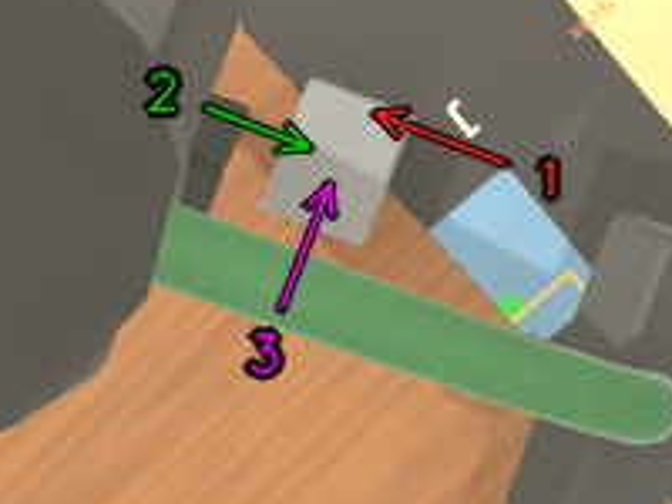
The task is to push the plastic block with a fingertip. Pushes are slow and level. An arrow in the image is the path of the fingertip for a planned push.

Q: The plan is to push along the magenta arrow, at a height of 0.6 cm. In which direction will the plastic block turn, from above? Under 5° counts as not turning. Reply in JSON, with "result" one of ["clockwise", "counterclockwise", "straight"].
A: {"result": "straight"}
